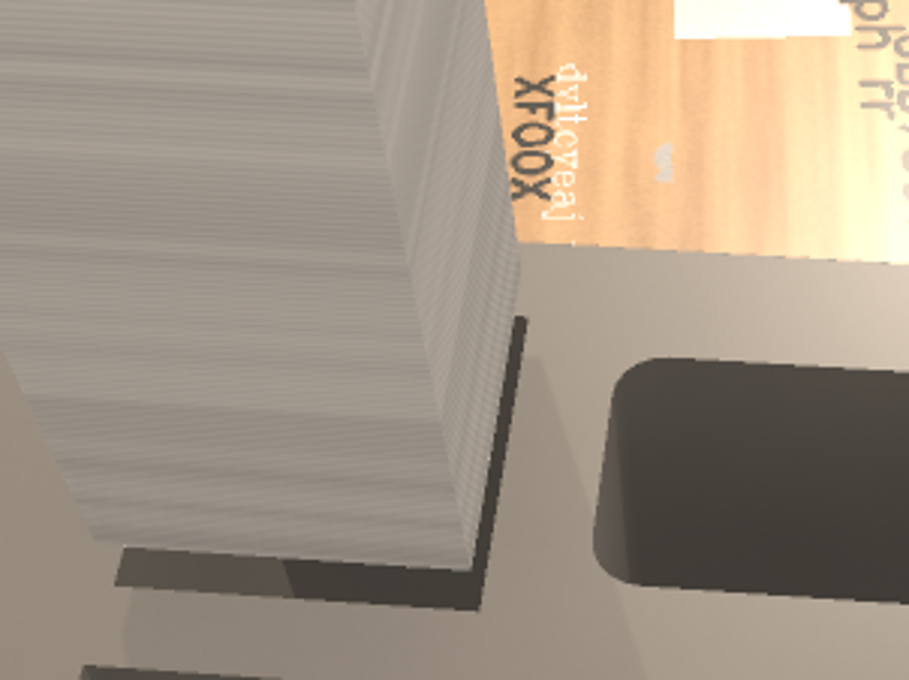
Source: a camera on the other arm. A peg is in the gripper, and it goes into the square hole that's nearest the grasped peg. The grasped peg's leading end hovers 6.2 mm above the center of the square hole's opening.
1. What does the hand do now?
It's lined up and straight, so push it straight in.
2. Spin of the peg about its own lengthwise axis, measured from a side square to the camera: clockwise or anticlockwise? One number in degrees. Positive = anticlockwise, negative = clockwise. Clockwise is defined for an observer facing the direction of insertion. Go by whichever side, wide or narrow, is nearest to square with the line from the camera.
-23
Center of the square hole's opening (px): [328, 447]
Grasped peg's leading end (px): [316, 404]
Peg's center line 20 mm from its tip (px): [270, 245]
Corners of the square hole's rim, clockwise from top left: [189, 296], [528, 316], [479, 611], [113, 586]
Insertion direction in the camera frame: [0.03, 0.48, 0.88]
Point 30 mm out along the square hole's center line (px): [259, 210]
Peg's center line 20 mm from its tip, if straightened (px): [270, 245]
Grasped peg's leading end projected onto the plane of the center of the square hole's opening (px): [328, 447]
